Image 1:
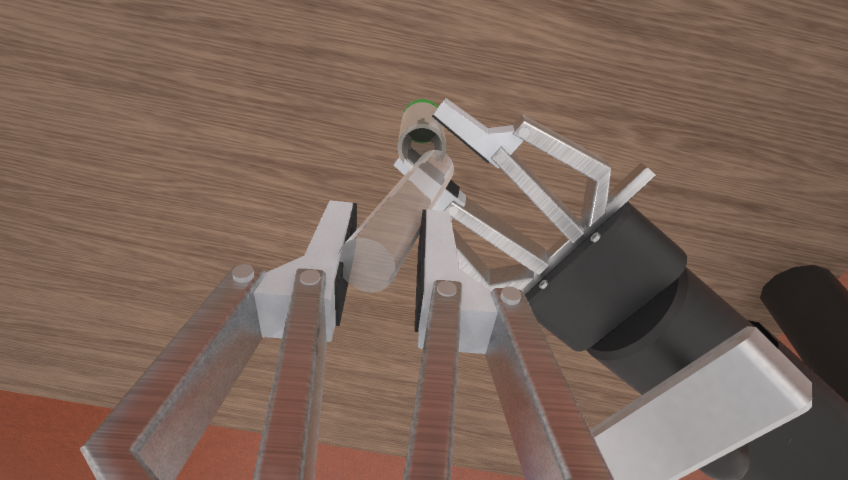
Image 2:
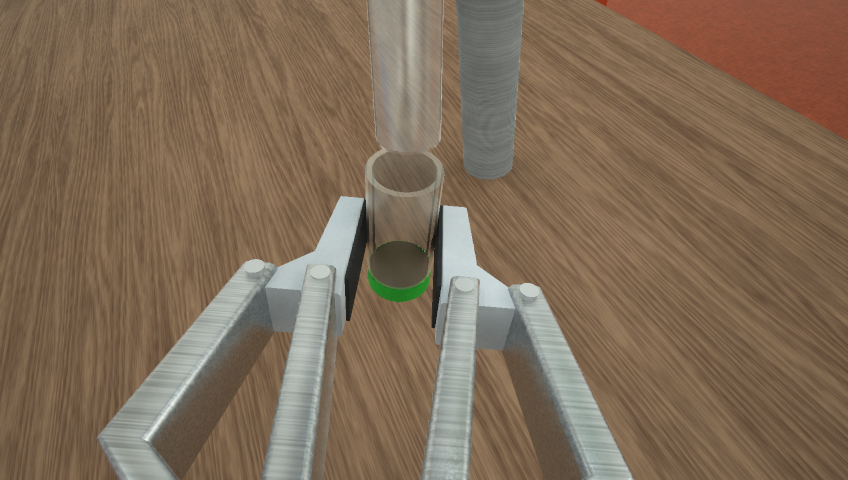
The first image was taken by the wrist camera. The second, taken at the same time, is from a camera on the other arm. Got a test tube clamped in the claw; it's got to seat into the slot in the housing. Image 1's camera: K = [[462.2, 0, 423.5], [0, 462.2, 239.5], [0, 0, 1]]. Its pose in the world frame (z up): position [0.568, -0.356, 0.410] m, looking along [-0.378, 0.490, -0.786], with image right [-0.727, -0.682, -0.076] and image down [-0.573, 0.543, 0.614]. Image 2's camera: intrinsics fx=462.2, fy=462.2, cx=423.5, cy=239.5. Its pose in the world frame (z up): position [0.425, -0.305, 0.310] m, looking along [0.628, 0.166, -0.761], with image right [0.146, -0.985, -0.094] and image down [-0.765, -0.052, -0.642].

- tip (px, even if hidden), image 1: [436, 167]
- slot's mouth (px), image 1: [421, 148]
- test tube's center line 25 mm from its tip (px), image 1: [422, 187]
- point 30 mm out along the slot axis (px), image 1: [421, 173]
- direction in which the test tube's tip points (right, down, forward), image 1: [0.22, -0.42, 0.88]
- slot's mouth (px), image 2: [404, 169]
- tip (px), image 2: [408, 142]
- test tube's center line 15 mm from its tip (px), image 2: [406, 76]
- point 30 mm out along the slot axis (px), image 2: [410, 62]
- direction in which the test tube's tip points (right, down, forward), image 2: [0.00, 0.81, 0.58]
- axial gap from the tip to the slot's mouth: 14.1 mm
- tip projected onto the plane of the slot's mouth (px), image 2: [405, 187]
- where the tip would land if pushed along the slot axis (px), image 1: [435, 156]

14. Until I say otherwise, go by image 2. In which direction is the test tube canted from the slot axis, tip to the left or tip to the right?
right

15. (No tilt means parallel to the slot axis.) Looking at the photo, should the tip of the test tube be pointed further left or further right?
It should be pointed further left.

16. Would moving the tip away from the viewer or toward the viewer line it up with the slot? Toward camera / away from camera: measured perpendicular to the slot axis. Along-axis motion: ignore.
away

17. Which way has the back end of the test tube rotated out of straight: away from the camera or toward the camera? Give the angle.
Away from the camera, 13°

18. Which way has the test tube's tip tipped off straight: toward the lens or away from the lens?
Toward the lens, by 13°.

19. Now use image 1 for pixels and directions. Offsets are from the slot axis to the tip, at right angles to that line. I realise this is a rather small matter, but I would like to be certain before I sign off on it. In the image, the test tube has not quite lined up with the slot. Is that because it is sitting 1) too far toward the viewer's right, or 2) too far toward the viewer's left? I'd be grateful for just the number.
1

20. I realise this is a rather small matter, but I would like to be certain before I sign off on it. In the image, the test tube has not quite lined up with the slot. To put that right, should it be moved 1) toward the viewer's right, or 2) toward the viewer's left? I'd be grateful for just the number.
2

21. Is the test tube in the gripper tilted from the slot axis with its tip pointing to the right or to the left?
right
